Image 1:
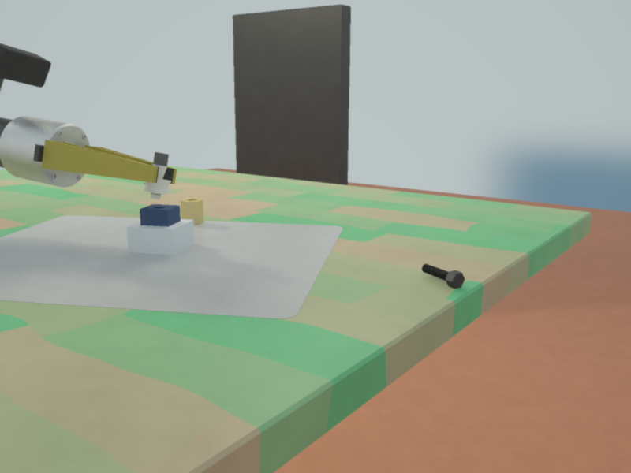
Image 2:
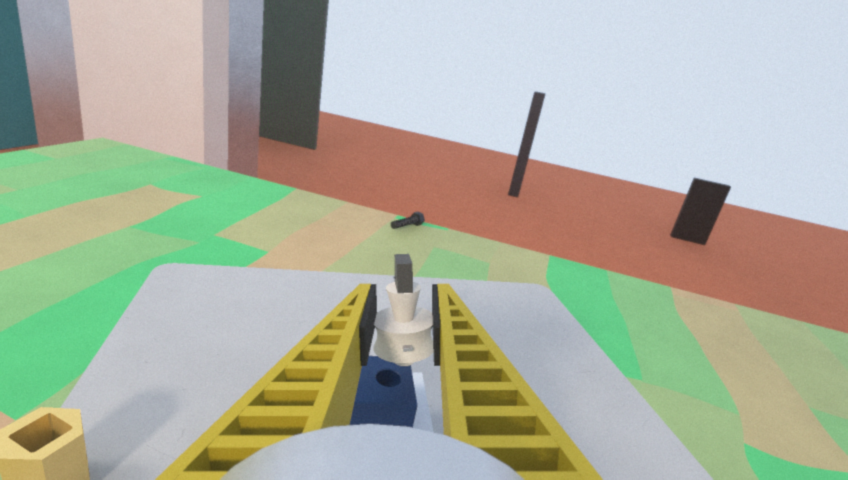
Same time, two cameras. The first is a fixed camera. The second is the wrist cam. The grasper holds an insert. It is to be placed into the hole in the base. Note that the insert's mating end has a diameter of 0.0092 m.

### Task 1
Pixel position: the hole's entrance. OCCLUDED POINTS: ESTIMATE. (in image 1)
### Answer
(158, 207)
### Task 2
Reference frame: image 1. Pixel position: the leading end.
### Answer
(155, 198)
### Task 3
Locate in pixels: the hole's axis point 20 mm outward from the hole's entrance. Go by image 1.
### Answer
(157, 187)
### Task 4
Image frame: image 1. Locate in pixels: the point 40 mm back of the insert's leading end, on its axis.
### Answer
(161, 157)
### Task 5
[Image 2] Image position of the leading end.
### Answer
(404, 360)
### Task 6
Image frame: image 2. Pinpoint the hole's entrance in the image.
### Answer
(388, 377)
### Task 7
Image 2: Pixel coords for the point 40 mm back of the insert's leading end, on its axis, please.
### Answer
(403, 268)
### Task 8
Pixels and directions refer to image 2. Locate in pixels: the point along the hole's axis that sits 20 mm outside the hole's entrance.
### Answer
(395, 337)
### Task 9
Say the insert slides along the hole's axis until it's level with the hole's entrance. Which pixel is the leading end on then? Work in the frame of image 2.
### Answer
(400, 379)
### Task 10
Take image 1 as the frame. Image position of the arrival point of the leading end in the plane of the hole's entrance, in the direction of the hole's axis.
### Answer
(155, 208)
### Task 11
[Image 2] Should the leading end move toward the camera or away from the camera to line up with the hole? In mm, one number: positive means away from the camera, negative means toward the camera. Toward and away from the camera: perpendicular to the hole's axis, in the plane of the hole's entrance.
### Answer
-0.4
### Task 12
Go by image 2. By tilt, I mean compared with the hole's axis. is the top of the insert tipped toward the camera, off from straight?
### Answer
no
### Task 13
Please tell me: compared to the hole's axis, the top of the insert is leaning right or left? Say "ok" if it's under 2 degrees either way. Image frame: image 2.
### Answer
Left
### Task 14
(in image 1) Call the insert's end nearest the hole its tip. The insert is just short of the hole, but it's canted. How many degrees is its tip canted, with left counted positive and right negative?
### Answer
+11°
